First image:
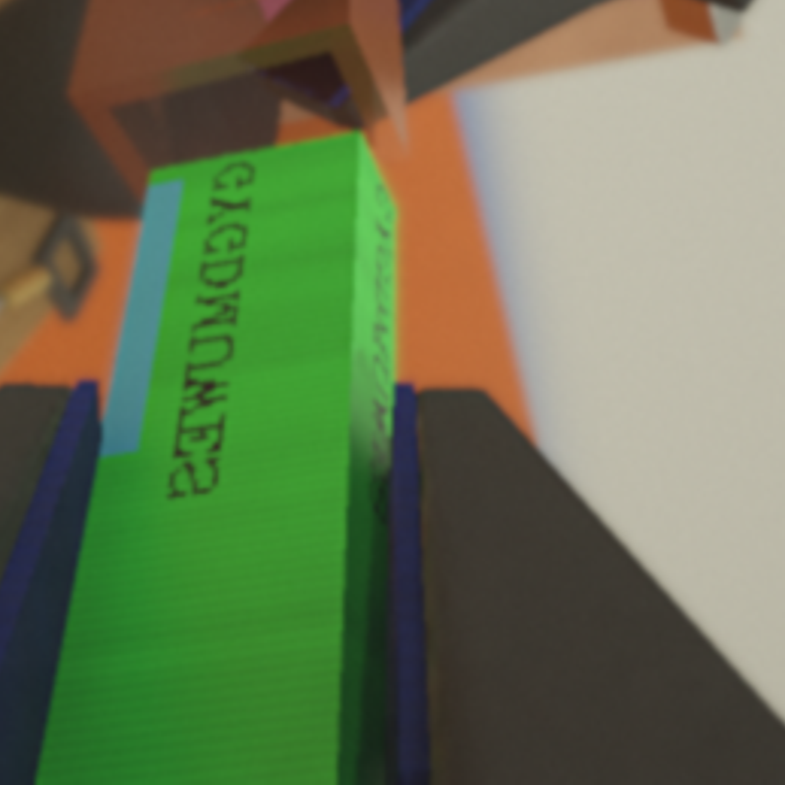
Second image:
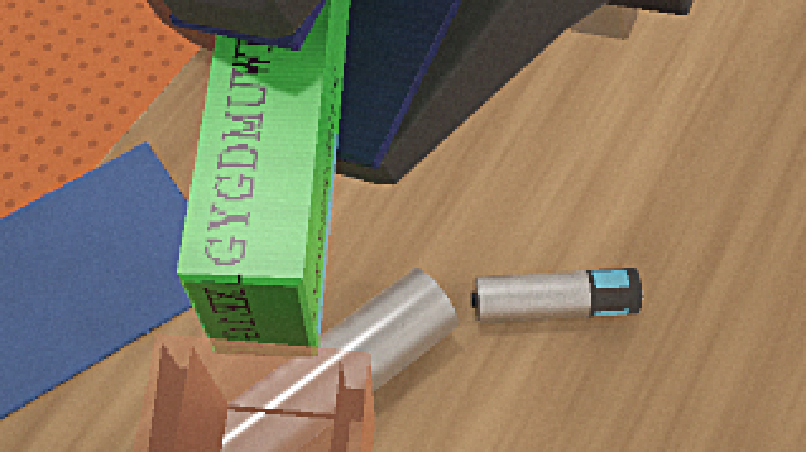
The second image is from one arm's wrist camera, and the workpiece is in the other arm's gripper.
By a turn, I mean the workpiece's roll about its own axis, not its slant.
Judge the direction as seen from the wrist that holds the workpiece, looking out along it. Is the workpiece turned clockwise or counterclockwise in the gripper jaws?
Counterclockwise
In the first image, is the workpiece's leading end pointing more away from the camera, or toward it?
Away
